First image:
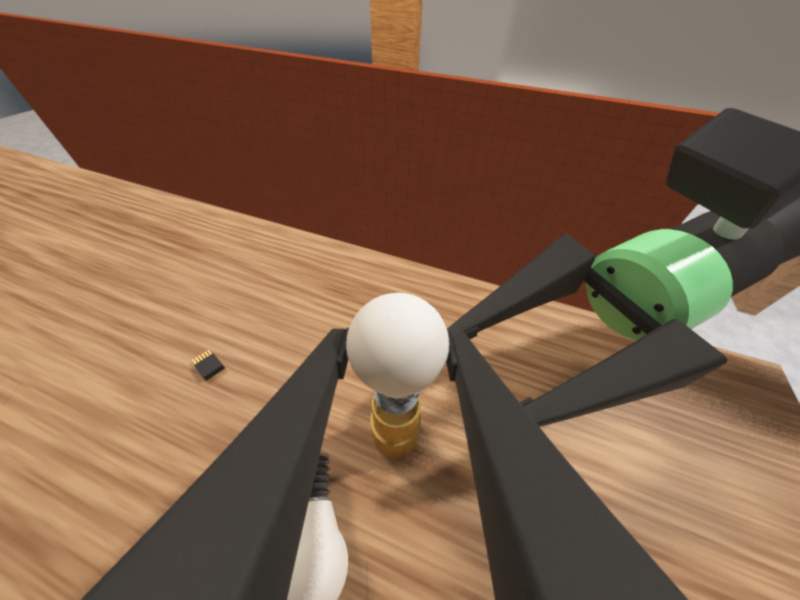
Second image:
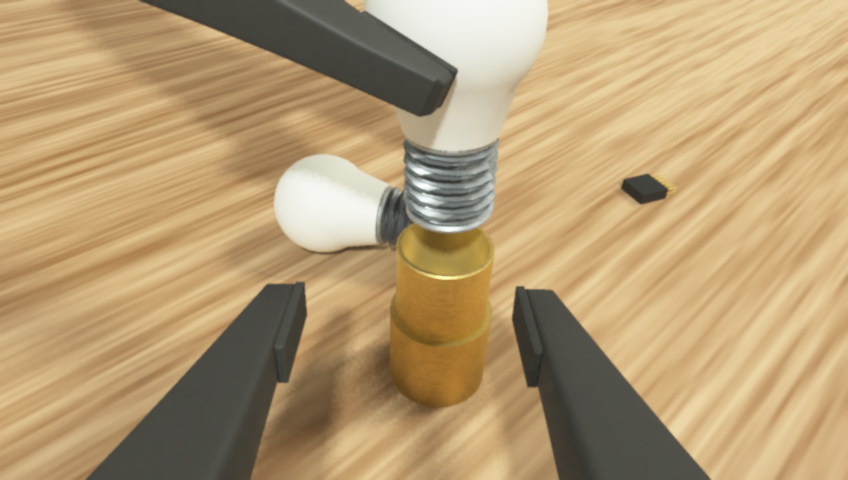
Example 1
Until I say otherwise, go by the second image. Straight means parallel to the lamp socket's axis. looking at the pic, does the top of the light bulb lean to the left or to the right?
left
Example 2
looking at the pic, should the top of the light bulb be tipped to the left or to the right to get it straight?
right
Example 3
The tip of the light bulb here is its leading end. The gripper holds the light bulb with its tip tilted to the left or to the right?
The tip is tilted to the right.
